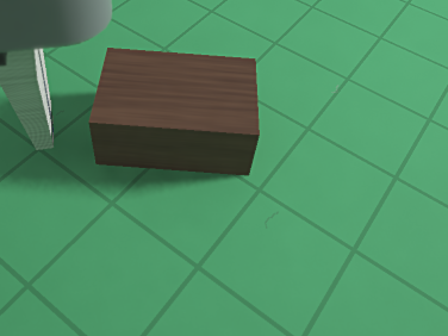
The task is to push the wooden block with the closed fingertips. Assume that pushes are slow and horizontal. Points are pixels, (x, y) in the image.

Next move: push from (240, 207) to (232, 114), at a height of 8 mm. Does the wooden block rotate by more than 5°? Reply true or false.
true
